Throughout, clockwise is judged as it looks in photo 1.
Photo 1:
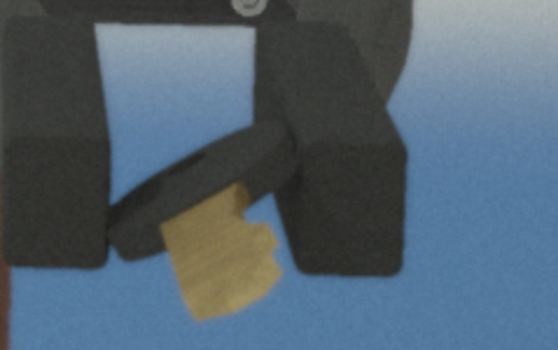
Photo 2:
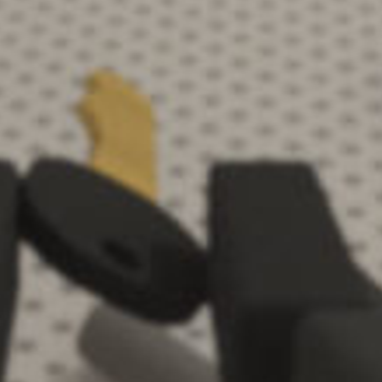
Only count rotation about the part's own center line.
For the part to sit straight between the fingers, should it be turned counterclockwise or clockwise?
clockwise

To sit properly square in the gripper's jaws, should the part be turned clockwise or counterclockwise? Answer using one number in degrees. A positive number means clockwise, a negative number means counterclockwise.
31
